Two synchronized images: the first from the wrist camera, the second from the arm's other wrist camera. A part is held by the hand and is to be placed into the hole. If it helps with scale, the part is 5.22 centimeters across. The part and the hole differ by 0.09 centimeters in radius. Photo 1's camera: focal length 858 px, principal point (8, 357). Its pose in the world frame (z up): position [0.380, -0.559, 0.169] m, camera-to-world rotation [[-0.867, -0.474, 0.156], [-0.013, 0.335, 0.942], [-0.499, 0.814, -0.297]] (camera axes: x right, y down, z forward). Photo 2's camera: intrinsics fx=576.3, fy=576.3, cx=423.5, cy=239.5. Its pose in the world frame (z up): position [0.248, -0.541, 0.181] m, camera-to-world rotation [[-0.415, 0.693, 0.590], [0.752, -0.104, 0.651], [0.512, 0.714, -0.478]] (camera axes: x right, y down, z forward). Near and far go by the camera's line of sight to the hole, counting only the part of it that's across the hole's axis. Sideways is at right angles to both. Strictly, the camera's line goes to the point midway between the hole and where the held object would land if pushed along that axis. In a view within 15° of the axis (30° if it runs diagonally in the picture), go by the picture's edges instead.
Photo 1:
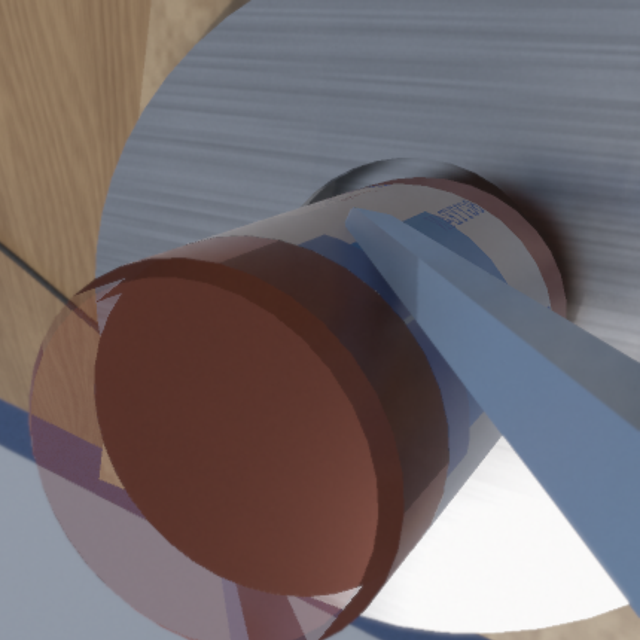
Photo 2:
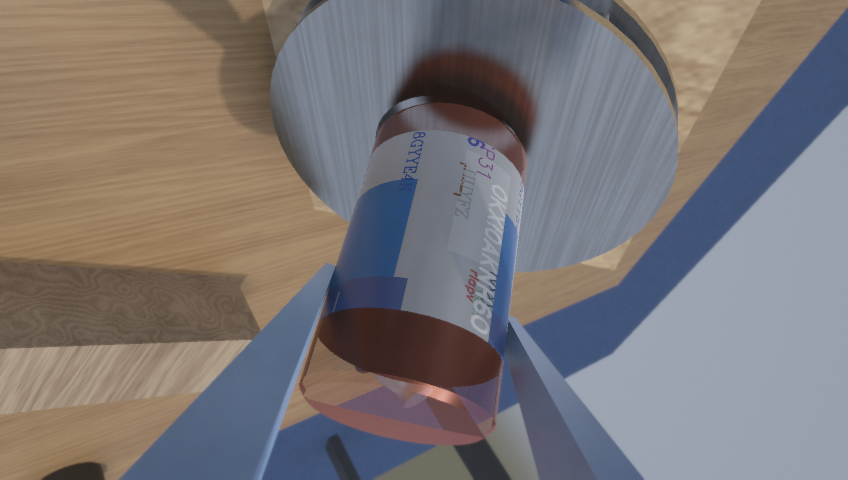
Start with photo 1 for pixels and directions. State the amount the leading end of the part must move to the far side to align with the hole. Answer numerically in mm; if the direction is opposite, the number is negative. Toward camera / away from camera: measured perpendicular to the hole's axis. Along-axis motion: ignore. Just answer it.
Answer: 3

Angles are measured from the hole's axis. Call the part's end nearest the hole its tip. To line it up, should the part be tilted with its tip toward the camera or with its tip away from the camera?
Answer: Tilt it 3° with its tip away from the camera.

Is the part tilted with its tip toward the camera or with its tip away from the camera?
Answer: It's tilted 3° with its tip toward the camera.

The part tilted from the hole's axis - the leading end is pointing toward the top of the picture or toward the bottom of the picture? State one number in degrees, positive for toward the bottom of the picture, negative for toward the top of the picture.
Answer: -1

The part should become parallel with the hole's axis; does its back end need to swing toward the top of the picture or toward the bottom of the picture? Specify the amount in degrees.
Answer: 1° up

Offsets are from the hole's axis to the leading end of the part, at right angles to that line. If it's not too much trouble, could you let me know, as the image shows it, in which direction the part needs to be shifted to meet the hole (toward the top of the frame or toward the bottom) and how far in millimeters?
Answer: Toward the top of the frame, 5 mm

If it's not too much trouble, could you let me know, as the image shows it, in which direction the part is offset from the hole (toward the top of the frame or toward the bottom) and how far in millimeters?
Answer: Toward the bottom of the frame, 5 mm
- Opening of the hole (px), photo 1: (396, 291)
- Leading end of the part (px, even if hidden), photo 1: (414, 308)
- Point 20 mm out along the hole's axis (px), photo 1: (364, 308)
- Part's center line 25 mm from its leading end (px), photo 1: (369, 339)
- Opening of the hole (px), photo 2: (448, 154)
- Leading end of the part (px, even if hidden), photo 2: (450, 155)
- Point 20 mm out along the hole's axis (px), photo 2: (435, 197)
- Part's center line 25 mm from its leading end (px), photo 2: (438, 214)
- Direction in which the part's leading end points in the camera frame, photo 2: [0.19, -0.83, 0.53]
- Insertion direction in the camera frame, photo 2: [0.24, -0.80, 0.54]
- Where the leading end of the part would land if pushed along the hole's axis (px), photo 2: (453, 145)
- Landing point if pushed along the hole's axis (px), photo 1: (421, 304)
